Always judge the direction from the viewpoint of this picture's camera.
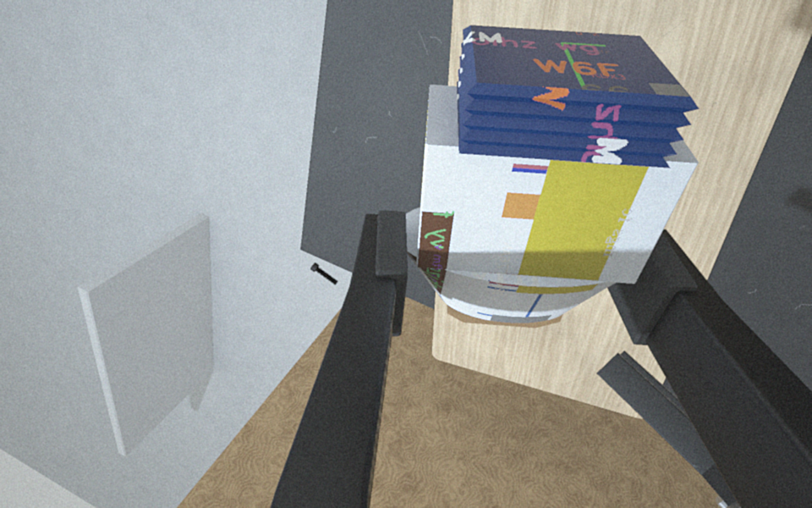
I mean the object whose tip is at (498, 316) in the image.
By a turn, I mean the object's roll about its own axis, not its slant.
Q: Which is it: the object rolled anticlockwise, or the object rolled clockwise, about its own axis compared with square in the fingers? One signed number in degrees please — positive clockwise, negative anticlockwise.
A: 5

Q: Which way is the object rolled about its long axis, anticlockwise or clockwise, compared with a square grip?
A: Clockwise
